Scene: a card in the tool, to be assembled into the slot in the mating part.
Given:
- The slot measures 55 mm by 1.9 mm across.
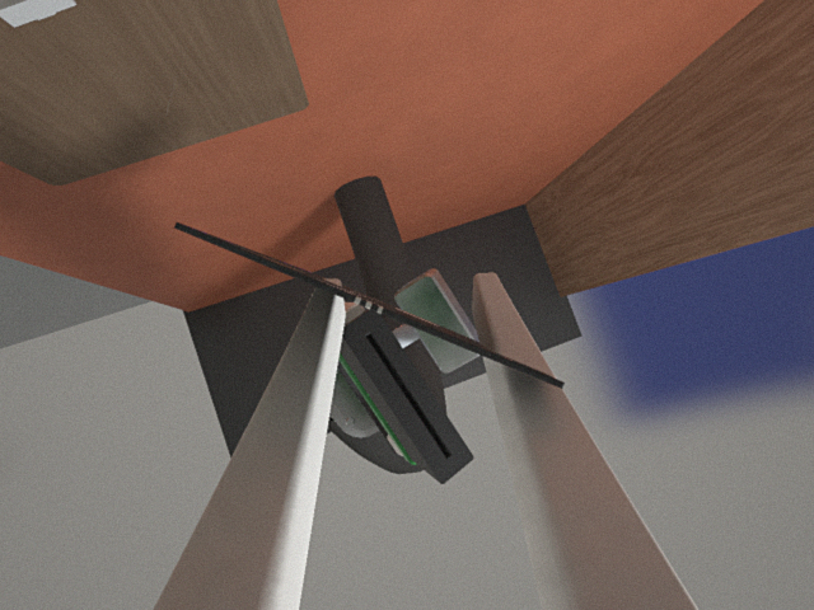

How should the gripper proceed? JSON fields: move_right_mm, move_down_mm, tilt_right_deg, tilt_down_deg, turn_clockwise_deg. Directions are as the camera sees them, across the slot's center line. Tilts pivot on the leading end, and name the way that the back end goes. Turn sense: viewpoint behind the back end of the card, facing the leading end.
{"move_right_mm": 13.7, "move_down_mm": 30.7, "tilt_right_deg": 16, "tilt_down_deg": -5, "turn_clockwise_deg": 34}

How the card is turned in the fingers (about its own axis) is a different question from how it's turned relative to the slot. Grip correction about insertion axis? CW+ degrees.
-25°

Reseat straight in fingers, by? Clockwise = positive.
-25°

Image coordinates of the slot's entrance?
(408,396)

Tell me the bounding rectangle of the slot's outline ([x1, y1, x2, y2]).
[366, 334, 449, 456]

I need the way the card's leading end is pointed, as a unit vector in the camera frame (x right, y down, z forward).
[0.00, 0.01, 1.00]

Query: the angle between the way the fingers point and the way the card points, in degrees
34°

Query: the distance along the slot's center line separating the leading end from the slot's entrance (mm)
28 mm

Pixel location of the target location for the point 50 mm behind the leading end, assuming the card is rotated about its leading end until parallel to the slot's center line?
(448,287)

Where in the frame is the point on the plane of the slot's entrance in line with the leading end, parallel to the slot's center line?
(372,312)

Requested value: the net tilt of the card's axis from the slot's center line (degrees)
17°
